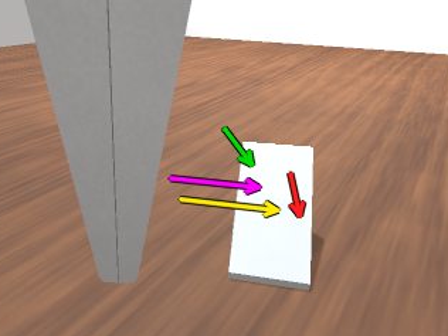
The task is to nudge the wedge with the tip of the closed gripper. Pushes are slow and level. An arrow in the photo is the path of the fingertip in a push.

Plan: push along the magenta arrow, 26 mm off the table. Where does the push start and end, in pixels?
From (171, 178) to (258, 187)

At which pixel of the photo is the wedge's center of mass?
(270, 213)

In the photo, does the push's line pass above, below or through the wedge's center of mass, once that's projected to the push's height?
Through it

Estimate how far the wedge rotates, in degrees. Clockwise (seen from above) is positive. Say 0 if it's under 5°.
0
